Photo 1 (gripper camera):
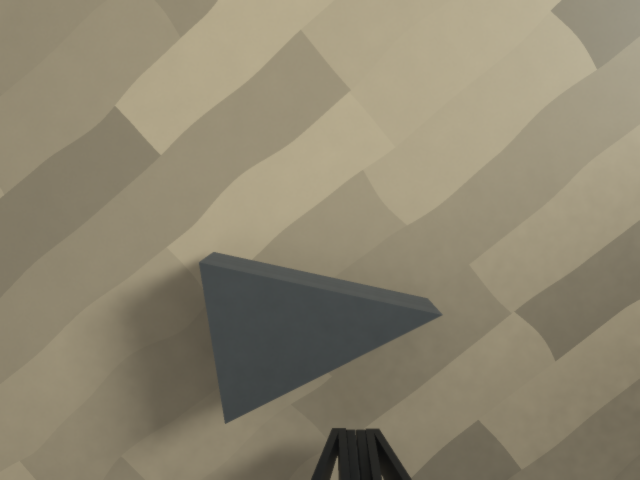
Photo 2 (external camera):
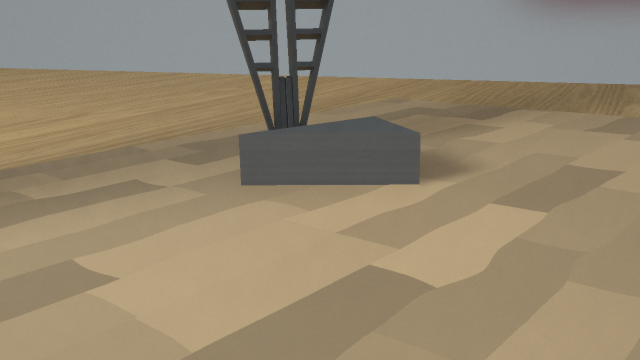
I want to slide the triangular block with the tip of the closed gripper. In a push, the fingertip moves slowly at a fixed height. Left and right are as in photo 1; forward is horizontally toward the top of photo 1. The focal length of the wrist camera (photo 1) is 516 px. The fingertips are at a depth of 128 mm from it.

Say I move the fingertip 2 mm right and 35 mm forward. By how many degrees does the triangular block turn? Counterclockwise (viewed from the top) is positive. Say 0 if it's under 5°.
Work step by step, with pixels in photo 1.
The push goes from (355, 439) to (365, 303).
In photo 1, it goes mostly up.
The center of mass is at (290, 324).
The push's line passes right of the center of mass.
Pushing up, right of the center of mass, turns it counterclockwise.
Answer: 31

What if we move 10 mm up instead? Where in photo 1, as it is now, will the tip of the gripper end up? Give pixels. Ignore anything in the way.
(358, 460)
